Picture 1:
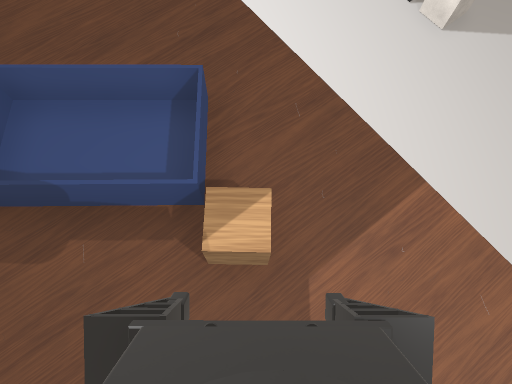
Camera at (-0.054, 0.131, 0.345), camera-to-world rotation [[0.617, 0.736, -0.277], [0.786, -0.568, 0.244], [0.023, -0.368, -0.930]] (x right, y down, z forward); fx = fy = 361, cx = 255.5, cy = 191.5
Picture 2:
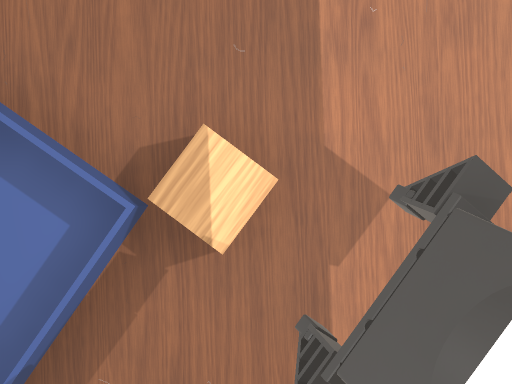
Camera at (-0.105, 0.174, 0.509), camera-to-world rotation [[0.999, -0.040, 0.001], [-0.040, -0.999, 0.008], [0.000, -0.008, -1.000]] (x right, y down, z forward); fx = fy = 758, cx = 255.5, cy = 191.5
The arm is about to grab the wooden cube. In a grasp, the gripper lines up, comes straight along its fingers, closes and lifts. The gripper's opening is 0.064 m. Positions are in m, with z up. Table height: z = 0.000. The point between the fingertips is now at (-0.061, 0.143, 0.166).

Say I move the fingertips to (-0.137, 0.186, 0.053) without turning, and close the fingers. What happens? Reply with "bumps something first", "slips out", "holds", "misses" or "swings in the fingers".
holds

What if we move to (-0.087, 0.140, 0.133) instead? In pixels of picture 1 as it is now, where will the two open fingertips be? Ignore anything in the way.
(168, 276) and (279, 276)

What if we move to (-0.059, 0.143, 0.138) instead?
(199, 313) and (317, 313)

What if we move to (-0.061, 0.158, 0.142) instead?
(218, 291) and (336, 292)

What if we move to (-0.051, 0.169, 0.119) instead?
(246, 296) and (352, 297)

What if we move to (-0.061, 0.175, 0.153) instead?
(244, 267) and (365, 268)

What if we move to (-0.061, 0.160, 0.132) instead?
(223, 290) and (335, 291)

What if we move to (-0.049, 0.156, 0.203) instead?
(222, 302) and (392, 303)

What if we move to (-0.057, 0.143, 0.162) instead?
(195, 312) and (328, 313)
